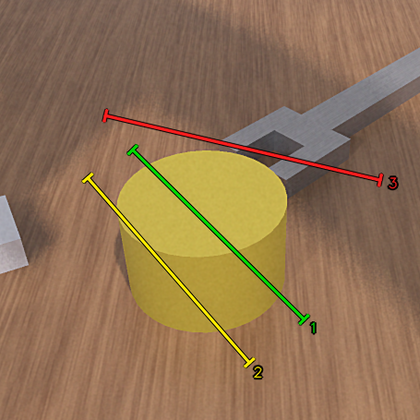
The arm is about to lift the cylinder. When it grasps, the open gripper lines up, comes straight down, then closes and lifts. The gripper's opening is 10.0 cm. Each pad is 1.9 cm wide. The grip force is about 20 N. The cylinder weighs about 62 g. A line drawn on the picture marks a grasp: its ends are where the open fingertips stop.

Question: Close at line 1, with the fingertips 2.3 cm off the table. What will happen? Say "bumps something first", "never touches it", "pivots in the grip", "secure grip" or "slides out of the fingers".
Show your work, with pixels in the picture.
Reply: Open fingertips: (132, 149) and (304, 319)
Way in: clear.
The fingers overlap it by 1.0 cm from their tips.
Width at the pads: 5.1 cm
Once gripped, the pads press on it head-on.
Weight: about 62 g
Center of mass: (205, 237), 0.1 cm horizontally from the middle of where it's gripped
The pads can hold that.
Answer: secure grip
